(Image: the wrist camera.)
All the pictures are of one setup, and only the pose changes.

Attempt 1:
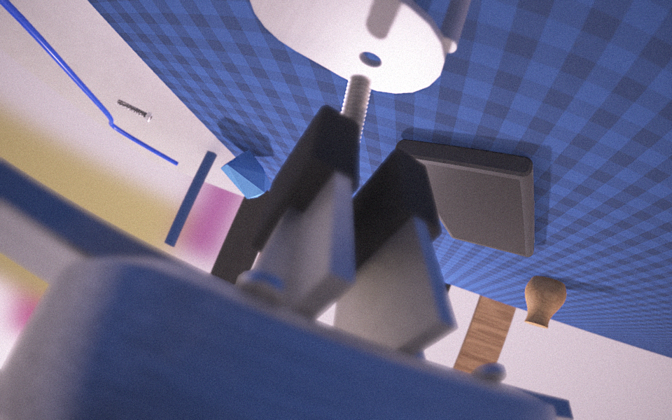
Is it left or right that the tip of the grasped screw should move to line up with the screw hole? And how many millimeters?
Right, 0.1 mm
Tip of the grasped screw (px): [360, 79]
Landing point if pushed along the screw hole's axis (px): [370, 59]

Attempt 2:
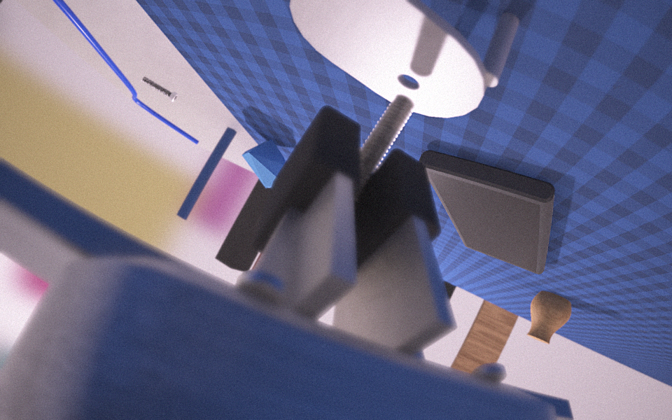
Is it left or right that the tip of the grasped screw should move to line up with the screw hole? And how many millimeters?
Left, 1.6 mm
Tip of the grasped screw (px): [405, 100]
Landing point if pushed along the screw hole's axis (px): [413, 86]

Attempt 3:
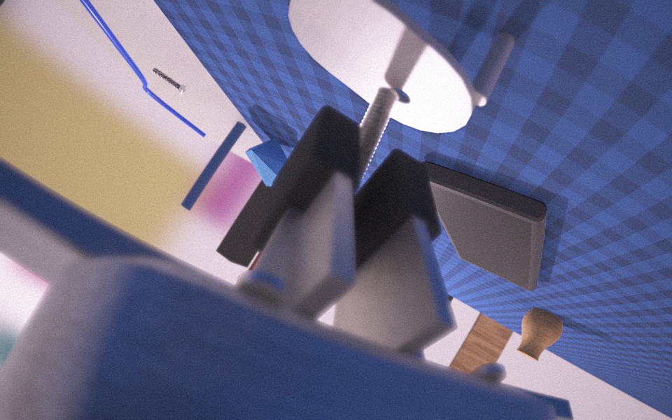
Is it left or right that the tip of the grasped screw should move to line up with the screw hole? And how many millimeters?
Right, 3.0 mm
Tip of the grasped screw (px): [388, 93]
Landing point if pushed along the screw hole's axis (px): [391, 88]

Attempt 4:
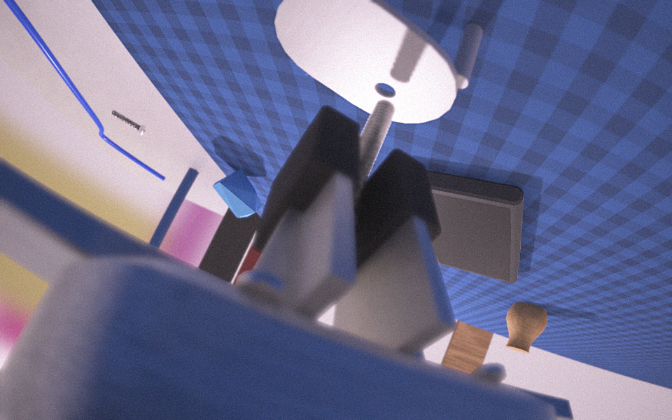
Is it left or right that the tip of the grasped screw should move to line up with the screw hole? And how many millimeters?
Left, 2.1 mm
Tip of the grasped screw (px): [386, 106]
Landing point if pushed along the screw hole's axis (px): [391, 94]

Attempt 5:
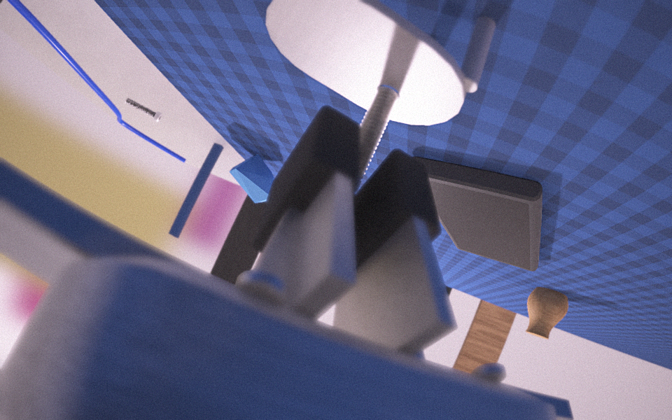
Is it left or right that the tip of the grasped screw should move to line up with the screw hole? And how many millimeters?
0.0 mm
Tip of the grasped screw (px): [388, 93]
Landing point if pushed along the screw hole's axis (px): [388, 92]

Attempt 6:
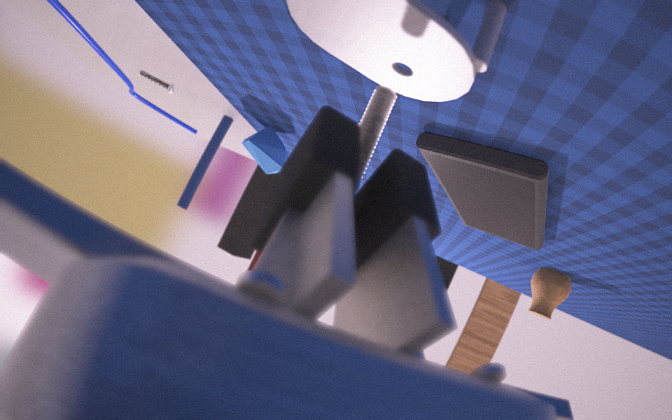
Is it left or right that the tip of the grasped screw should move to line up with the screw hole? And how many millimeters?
Right, 1.2 mm
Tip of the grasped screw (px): [386, 92]
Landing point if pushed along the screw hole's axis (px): [399, 65]

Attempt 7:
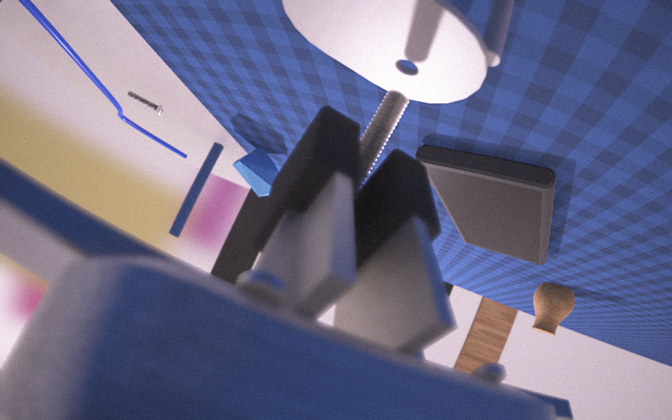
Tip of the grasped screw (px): [398, 95]
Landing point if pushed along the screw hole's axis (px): [406, 78]

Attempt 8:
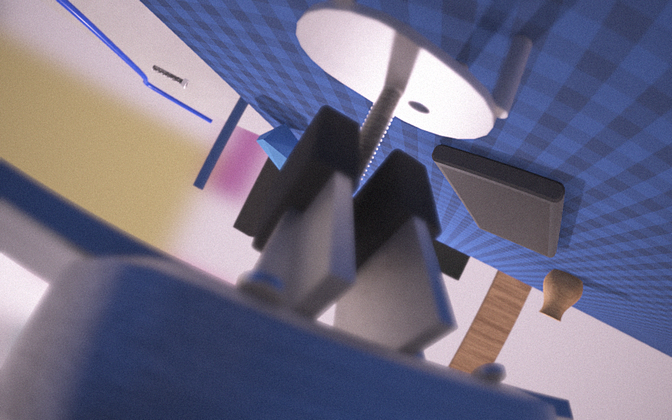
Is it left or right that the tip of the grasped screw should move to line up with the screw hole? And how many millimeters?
Right, 7.5 mm
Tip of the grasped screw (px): [393, 90]
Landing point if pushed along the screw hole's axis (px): [393, 89]
